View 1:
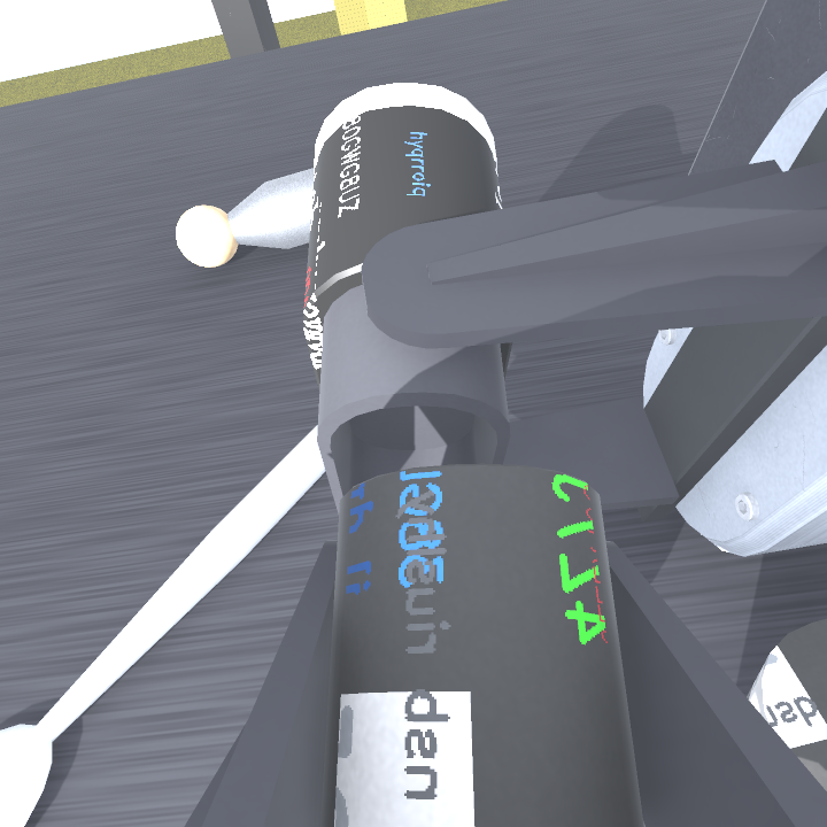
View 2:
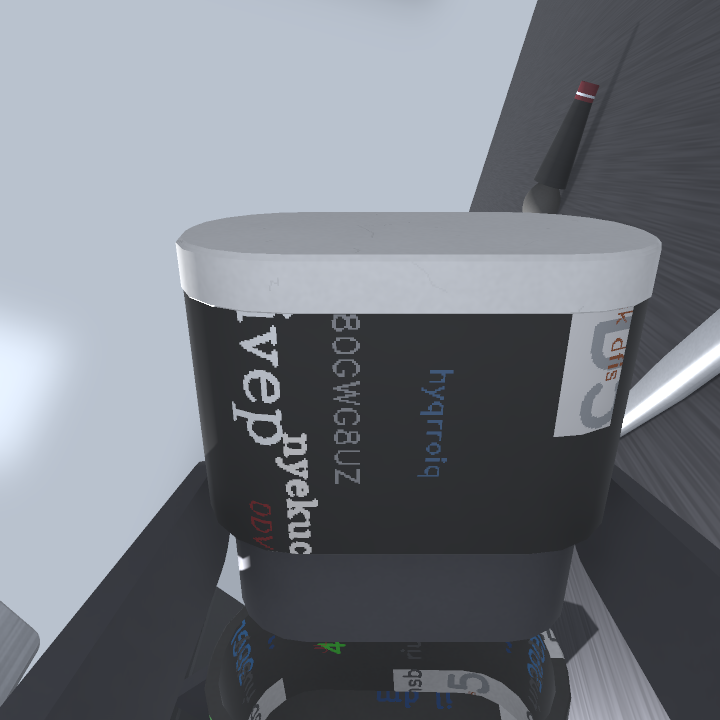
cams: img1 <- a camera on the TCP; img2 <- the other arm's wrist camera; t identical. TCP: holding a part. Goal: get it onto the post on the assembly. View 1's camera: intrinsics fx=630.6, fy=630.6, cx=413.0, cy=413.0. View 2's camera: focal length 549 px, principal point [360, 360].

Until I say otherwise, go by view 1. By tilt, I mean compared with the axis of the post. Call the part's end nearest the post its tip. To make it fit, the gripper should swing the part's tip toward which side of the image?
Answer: Left
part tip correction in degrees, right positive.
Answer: -2
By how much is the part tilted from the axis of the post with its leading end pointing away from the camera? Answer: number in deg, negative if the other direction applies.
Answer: -4
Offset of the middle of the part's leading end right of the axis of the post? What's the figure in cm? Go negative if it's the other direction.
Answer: 0.74
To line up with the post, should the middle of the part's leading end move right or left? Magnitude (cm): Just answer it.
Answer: 0.74 cm left
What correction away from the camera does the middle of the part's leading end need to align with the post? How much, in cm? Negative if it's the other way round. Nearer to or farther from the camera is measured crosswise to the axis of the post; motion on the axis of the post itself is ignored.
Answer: 0.27
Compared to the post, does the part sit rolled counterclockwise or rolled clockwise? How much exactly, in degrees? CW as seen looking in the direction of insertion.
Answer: 4° counterclockwise
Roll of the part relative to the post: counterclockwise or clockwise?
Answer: counterclockwise
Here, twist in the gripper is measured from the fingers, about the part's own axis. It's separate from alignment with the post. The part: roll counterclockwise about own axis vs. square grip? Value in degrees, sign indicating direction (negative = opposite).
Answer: 4
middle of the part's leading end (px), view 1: [467, 539]
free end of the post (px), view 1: [414, 482]
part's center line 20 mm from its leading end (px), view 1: [472, 693]
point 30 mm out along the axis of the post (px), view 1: [420, 695]
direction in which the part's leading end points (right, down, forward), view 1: [0.00, -0.89, 0.45]
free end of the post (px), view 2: [401, 575]
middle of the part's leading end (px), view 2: [383, 657]
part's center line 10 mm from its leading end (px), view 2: [386, 698]
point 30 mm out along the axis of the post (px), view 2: [396, 698]
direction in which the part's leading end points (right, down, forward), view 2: [-0.06, -0.91, -0.41]
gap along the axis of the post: 1.02 cm
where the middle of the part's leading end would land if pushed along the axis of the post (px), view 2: [384, 610]
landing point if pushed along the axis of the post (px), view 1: [462, 473]
